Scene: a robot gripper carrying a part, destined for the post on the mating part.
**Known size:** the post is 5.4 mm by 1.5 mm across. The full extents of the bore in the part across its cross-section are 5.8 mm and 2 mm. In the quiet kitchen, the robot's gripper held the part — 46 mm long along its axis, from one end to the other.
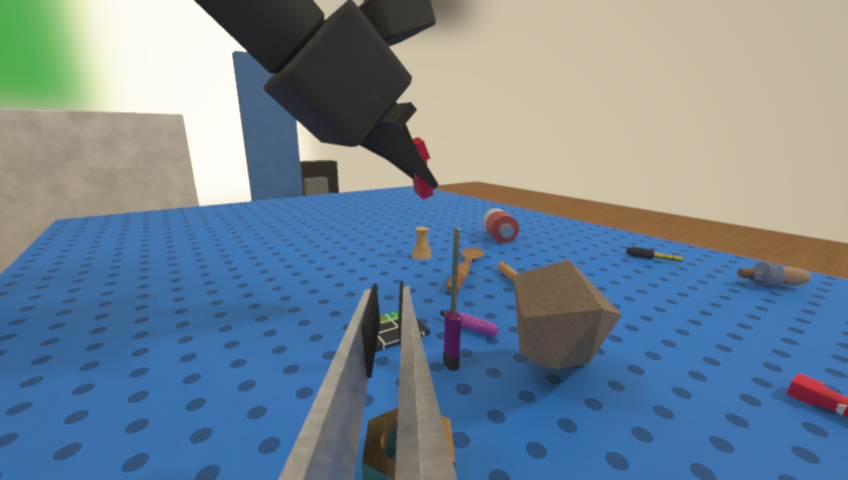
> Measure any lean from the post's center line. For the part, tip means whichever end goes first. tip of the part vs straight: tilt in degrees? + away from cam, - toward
+27°
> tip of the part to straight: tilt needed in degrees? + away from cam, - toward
-27°
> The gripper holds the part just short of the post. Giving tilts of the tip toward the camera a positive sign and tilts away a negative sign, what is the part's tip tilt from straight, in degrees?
-27°
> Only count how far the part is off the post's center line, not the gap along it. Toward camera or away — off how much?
74.9 mm away from the camera.
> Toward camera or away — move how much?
74.9 mm toward the camera.
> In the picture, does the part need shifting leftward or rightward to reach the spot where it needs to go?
It needs shifting rightward.
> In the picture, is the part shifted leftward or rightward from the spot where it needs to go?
It's shifted leftward.
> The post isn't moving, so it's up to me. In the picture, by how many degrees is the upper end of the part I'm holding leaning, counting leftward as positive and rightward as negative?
6°
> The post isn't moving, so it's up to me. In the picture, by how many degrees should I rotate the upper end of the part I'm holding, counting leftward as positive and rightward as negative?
-6°
